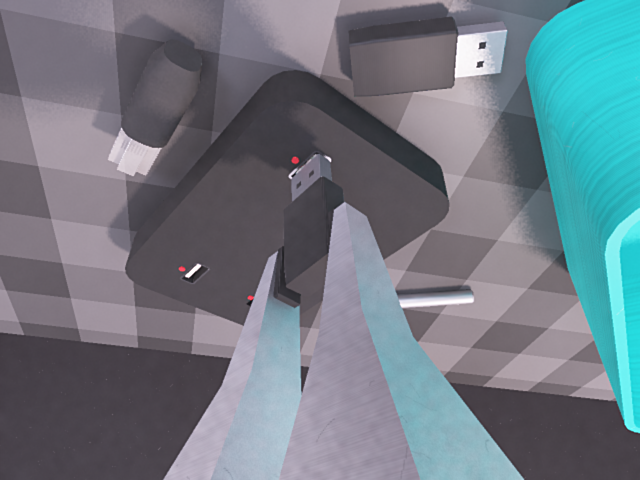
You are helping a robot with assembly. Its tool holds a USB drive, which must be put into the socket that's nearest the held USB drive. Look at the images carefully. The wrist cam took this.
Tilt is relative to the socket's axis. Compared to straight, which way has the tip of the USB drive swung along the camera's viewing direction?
Away from the camera
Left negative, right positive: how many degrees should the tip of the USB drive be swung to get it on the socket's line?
4°
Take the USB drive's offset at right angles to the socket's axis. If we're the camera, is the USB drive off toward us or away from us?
toward us
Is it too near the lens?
Yes
